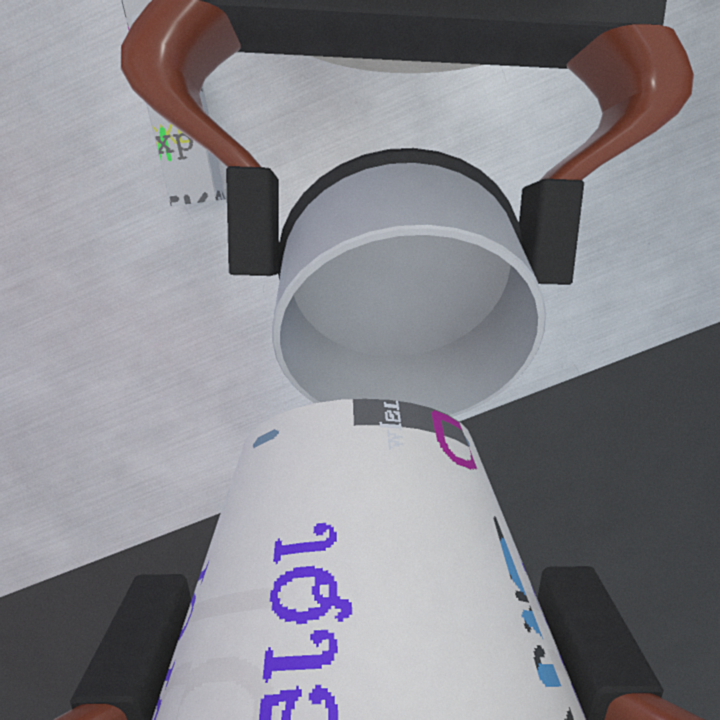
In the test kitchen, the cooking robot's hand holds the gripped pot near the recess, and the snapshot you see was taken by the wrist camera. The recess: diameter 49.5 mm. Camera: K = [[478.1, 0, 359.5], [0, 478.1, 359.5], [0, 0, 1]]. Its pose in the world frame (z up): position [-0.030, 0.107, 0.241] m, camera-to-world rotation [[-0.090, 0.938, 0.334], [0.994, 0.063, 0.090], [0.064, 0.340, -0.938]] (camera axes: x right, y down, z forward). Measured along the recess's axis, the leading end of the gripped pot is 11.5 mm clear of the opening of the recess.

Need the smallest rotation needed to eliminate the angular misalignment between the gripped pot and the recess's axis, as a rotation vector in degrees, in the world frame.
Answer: [2, -9, -1]
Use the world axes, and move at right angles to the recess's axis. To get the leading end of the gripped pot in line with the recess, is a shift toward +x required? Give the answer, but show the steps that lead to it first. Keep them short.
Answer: Move to the right ≈ 11.4 mm, along [-0.16, 0.98, 0.08]
Move away from the viewer ≈ -19.9 mm, along [0.88, 0.18, -0.44]
x: 11.4 × -0.16 + -19.9 × 0.88 = -19.3 mm
So: No
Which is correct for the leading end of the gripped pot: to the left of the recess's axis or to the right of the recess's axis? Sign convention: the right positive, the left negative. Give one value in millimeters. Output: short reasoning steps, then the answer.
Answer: Leading end at (358, 455), recess at (407, 346)
Gap along the axis ≈ 11.5 mm
Pushed straight in, it lands at (357, 412)
Its miss has a component of 54.0 px to the left
Scale that way ≈ 4.75 px/mm
Offset = 54.0 / 4.75 = 11.4 mm
So: -11.4
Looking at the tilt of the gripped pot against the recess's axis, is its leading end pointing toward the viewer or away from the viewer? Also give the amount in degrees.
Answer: 9° toward
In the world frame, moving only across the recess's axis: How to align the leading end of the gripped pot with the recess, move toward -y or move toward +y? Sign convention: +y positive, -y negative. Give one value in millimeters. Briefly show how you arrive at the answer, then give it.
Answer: Move to the right ≈ 11.4 mm, along [-0.16, 0.98, 0.08]
Move away from the viewer ≈ -19.9 mm, along [0.88, 0.18, -0.44]
y: 11.4 × 0.98 + -19.9 × 0.18 = 7.6 mm
So: 7.6
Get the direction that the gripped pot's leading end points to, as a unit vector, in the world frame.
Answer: [-0.57, -0.03, -0.82]
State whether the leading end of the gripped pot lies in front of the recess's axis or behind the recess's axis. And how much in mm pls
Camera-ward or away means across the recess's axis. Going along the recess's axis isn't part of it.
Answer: 19.9 mm behind
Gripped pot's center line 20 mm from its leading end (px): (361, 556)
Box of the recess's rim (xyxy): [280, 235, 537, 422]
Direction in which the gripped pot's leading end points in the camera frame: [-0.03, -0.82, 0.57]
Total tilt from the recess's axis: 9°
